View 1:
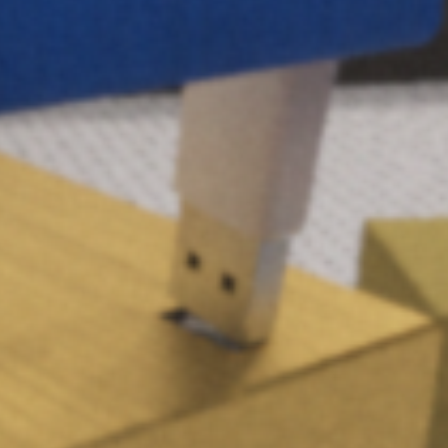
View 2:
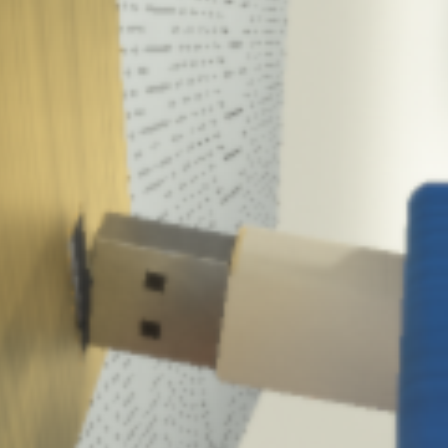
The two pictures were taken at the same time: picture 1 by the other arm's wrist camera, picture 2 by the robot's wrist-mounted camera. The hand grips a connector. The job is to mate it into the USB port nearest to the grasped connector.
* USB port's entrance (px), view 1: [211, 327]
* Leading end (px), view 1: [219, 317]
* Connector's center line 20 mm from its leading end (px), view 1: [249, 131]
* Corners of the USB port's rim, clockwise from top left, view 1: [154, 315], [189, 304], [271, 341], [234, 353]
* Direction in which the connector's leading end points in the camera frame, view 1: [-0.08, 0.80, 0.59]
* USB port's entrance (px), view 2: [81, 284]
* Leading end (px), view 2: [94, 278]
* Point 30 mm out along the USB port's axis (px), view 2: [422, 305]
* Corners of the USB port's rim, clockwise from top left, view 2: [82, 208], [93, 323], [82, 357], [68, 241]
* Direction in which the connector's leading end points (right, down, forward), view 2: [-0.98, -0.18, -0.11]
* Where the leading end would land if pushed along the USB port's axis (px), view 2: [84, 278]
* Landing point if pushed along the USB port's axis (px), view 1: [218, 325]
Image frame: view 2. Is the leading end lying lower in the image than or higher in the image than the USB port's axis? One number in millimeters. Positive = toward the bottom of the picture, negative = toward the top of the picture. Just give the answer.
-0.5
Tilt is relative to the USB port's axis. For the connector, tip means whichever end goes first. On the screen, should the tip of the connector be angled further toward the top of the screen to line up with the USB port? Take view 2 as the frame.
No
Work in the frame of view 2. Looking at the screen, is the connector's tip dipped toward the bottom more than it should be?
No
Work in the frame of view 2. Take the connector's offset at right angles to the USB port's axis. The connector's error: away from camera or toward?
Away from the camera.
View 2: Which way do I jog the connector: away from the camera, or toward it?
toward
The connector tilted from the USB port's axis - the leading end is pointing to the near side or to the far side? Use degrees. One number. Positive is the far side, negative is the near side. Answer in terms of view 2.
-5
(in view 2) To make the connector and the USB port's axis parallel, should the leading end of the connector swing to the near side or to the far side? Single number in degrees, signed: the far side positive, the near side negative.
5
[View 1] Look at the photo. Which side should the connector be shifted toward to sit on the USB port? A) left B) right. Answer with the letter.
A
